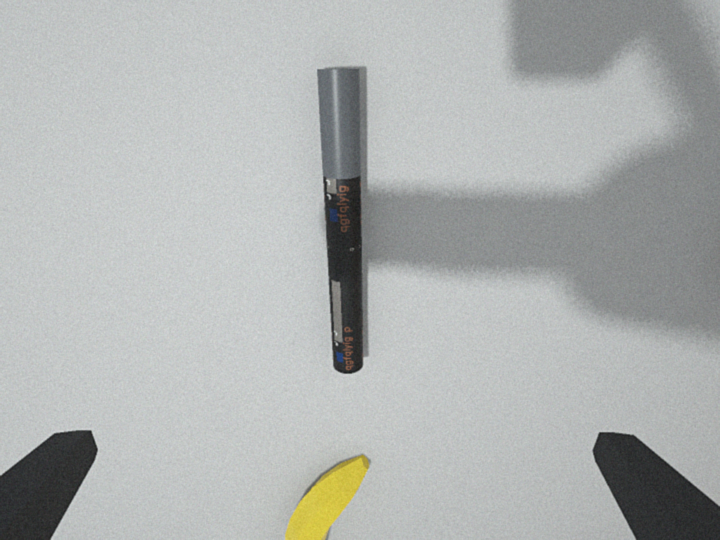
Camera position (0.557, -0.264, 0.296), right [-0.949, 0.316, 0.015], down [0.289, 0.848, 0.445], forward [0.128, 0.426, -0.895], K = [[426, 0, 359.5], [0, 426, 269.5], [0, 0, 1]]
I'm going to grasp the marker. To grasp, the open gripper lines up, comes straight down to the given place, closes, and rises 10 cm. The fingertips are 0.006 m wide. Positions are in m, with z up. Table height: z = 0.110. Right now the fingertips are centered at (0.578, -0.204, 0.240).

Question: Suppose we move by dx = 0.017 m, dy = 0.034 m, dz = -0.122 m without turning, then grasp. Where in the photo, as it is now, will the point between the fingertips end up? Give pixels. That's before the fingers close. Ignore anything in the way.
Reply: (340, 293)

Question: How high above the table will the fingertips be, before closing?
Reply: 0.008 m

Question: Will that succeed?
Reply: Yes.
